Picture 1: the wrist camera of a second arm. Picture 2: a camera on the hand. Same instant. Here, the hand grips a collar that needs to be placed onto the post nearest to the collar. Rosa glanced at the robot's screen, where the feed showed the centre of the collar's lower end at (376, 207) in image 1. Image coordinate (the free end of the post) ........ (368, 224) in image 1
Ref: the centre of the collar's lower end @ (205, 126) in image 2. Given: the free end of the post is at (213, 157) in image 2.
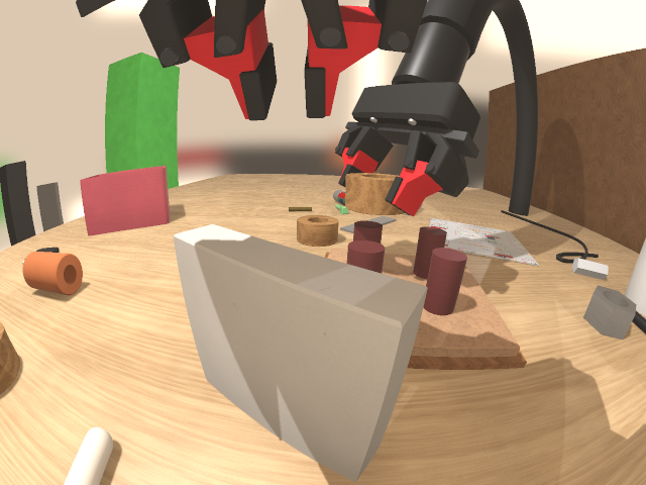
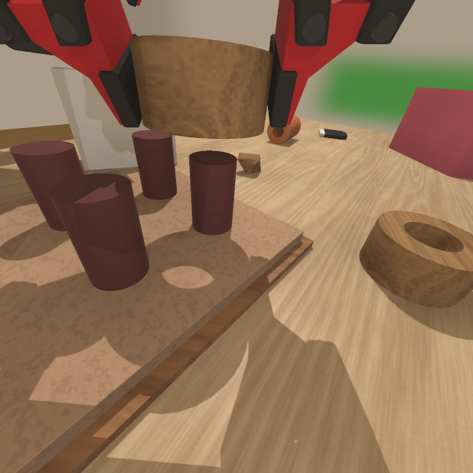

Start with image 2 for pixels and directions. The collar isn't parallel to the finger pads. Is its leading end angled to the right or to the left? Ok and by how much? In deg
4° left

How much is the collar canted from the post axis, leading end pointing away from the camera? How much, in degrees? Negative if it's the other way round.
-2

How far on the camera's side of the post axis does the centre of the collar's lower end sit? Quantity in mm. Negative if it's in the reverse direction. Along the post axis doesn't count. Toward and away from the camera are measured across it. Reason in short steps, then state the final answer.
Image 2: leading end at (205, 126), post at (213, 157)
Image 1: leading end at (376, 207), post at (368, 224)
Let g be the gap along the axis, d the offset away from image 2's camera, and s the offset to the right in image 2
s ≈ -2.9 mm
In image 2 it looks 10.0 mm out along the axis: 0.96 g + 0.29 d = 10.0
In image 1 it looks 4.2 mm across the axis (right is positive): -0.68 d - 0.73 s = 4.2
Solving: g = 11.3 mm, d = -3.1 mm
Answer: 3.1

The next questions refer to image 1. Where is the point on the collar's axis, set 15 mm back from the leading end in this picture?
(377, 184)

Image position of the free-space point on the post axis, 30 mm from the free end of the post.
(371, 178)

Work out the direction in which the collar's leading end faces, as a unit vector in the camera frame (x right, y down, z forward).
[-0.01, 0.94, 0.34]

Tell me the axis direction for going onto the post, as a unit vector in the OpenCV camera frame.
[-0.03, 0.95, 0.33]

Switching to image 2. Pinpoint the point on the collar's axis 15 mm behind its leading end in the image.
(205, 72)

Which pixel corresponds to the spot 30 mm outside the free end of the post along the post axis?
(214, 59)

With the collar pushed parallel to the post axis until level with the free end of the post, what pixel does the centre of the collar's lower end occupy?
(205, 159)

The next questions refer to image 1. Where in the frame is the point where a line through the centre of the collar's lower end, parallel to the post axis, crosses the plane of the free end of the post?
(374, 224)
